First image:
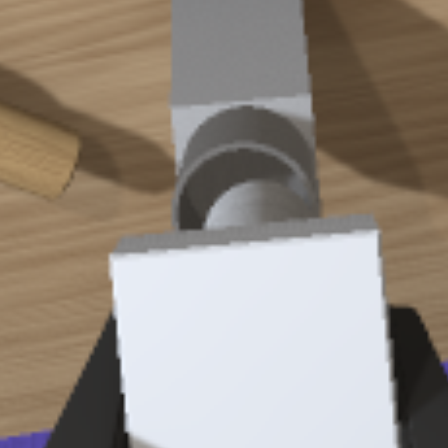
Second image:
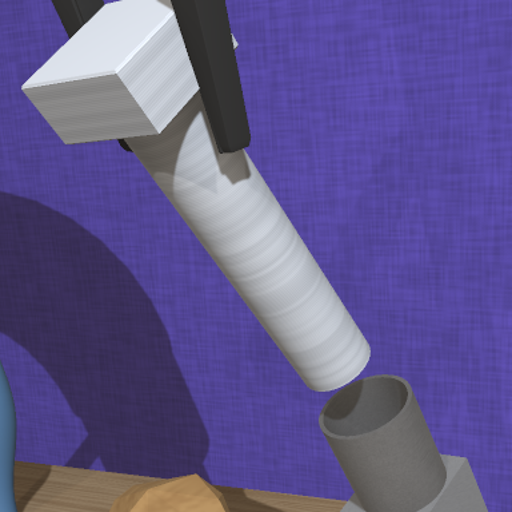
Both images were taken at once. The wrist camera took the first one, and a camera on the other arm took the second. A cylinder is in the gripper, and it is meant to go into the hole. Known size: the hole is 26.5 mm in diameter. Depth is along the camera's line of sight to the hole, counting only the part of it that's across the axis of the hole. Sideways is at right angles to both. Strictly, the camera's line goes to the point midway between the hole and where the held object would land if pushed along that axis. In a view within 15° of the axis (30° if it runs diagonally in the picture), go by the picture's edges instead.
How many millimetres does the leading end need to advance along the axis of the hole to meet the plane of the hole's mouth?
15 mm
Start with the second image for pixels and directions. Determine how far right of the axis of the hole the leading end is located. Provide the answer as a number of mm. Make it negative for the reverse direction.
-2
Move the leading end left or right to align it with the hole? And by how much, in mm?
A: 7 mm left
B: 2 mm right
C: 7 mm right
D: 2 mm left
B
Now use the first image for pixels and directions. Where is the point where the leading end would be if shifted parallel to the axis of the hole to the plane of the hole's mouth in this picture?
[261, 212]
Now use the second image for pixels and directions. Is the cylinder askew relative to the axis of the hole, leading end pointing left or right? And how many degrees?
7 degrees right
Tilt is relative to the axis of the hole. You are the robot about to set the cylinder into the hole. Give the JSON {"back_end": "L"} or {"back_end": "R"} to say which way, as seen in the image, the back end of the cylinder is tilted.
{"back_end": "L"}
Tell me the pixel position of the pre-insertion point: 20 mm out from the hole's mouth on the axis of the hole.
[338, 350]
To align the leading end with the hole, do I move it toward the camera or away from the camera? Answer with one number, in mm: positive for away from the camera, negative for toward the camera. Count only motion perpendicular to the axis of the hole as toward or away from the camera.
-3
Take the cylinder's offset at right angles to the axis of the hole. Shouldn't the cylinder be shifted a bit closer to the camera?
Yes
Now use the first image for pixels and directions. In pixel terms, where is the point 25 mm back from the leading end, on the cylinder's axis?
[260, 261]
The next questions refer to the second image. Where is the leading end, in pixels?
[336, 363]
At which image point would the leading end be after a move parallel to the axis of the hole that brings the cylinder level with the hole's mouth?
[356, 404]
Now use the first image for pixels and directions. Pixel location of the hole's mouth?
[244, 213]
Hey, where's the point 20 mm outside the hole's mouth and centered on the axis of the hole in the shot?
[241, 245]
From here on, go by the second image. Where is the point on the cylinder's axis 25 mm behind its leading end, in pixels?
[291, 297]
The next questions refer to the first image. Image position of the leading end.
[260, 236]
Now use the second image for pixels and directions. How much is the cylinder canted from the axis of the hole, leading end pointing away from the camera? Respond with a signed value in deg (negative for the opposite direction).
+5
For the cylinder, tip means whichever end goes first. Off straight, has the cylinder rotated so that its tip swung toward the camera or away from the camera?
Away from the camera
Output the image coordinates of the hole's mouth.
[365, 405]
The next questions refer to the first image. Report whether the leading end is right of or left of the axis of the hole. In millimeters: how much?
3 mm right
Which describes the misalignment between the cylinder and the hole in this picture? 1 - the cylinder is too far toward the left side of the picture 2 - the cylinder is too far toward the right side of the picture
2
